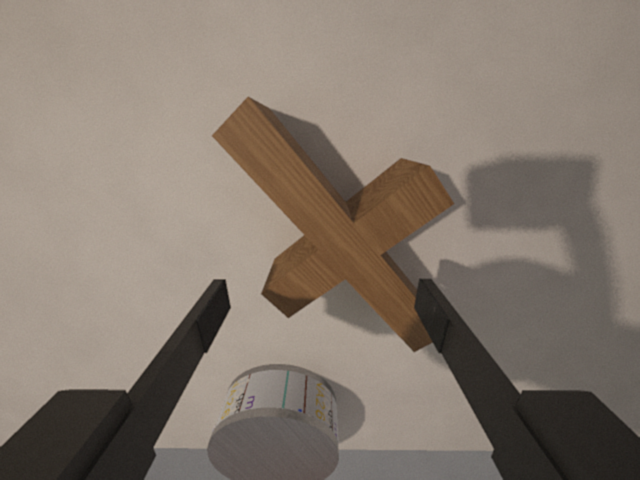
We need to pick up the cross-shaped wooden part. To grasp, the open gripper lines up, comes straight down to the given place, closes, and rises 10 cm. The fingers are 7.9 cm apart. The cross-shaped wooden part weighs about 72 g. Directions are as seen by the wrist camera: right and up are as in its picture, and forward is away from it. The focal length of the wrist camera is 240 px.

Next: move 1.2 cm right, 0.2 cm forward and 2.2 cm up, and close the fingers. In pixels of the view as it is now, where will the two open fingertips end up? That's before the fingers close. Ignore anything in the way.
[259, 242] and [443, 241]

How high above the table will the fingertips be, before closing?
2.8 cm

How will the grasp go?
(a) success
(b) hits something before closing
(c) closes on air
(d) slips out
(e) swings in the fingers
a
